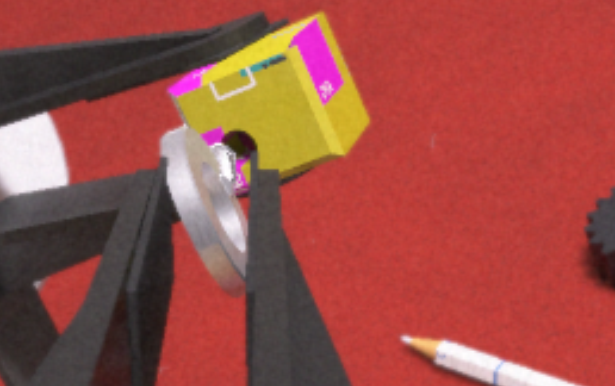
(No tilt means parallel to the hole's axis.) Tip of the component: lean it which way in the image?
Right
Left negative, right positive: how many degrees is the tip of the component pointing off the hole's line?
-16°
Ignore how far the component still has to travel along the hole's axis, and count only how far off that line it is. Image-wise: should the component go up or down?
Down
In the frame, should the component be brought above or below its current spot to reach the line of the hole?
Below
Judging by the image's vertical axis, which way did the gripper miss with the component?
Up
